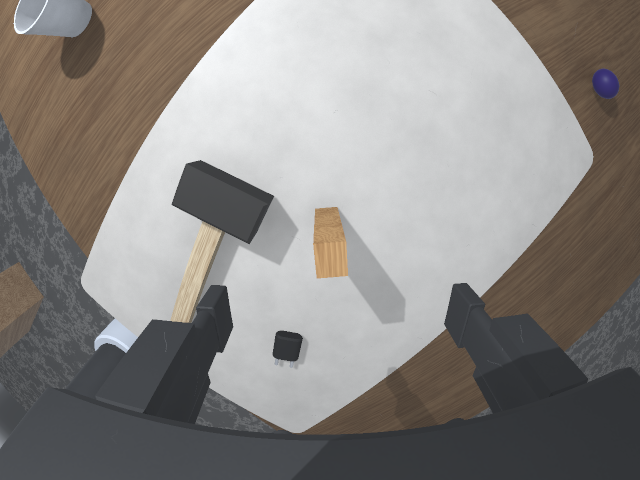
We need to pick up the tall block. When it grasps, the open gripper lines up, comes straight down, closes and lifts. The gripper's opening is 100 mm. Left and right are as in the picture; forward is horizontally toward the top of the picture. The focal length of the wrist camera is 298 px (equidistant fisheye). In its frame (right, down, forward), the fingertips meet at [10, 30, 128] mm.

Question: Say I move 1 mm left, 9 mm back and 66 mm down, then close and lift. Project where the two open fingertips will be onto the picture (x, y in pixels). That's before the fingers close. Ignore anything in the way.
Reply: [256, 265] and [406, 264]

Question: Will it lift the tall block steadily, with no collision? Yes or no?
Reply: No
